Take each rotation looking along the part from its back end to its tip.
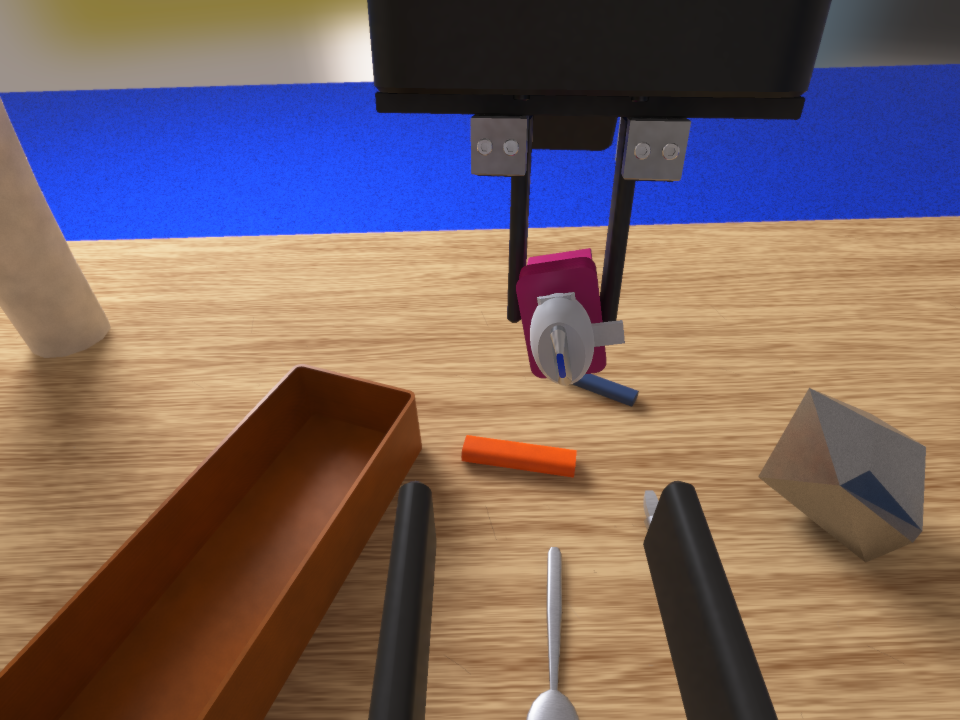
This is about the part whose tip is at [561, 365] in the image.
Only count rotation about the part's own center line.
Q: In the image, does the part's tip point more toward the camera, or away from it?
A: Toward
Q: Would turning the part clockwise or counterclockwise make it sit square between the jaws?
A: Counterclockwise
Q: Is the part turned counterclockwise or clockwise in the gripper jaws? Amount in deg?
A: Clockwise, 12 degrees
